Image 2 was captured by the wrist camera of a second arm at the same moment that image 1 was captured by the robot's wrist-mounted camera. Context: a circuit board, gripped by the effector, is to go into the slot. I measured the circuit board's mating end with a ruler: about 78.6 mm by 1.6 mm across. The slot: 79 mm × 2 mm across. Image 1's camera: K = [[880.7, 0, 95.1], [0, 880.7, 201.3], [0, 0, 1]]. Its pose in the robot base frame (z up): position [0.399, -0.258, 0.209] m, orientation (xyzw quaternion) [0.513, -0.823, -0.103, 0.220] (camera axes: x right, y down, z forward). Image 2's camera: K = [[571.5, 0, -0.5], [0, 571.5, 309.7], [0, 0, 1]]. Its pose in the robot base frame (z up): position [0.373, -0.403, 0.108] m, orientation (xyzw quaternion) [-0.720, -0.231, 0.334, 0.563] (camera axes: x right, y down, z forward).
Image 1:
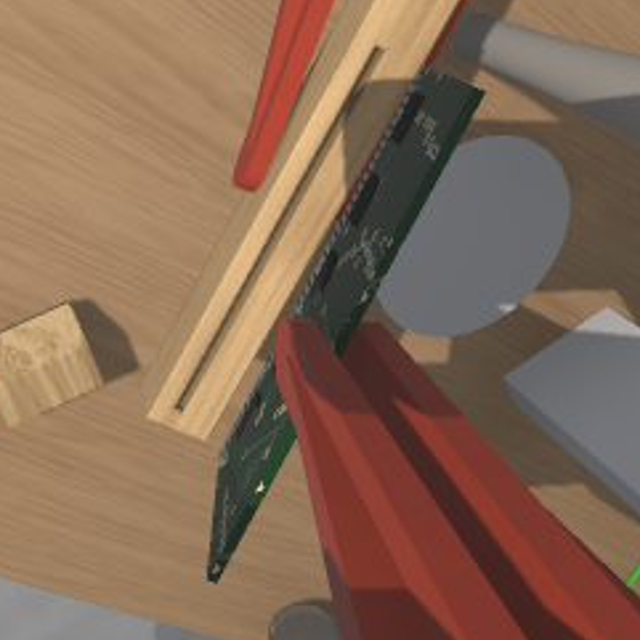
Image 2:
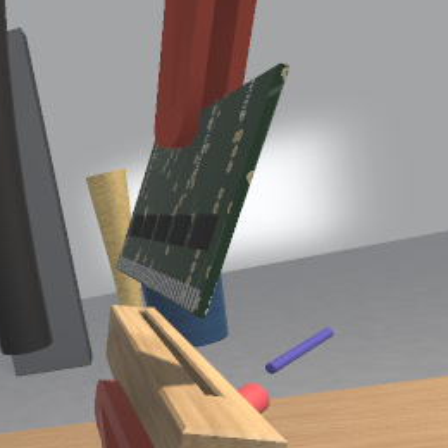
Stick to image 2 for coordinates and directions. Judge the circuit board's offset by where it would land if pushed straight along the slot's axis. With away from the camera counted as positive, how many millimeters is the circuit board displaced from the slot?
-1.6 mm
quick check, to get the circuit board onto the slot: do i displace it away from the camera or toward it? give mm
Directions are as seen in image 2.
away from the camera, 1.6 mm
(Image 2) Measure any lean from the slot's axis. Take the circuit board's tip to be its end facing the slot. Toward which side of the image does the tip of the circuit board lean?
Left
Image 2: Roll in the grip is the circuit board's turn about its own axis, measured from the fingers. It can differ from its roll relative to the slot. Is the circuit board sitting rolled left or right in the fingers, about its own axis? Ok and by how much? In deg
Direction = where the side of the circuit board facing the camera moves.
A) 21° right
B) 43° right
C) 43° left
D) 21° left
D
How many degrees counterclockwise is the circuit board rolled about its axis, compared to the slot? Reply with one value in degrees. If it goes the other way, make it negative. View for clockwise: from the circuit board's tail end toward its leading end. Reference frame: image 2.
3
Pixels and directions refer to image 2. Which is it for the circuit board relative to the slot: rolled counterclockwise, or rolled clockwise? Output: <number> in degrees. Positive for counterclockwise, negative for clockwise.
3
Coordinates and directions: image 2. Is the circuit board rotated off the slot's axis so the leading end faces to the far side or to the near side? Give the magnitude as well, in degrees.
Near side, 3°
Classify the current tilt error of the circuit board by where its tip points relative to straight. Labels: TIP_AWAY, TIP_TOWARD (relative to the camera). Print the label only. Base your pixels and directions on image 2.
TIP_TOWARD
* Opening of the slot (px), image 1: (274, 241)
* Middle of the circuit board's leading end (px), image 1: (317, 273)
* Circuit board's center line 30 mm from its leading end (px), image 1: (329, 336)
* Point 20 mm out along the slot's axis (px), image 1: (298, 282)
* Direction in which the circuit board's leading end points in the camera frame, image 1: [0.19, -0.22, 0.96]
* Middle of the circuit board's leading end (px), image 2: (146, 286)
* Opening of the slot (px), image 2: (166, 339)
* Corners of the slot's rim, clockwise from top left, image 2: (137, 309), (144, 310), (218, 392), (205, 391)
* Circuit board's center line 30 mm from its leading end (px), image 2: (189, 150)
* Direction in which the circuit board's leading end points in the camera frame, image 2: [-0.26, 0.95, 0.17]
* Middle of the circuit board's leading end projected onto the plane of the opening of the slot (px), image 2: (141, 337)
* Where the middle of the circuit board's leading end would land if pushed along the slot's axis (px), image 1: (302, 251)
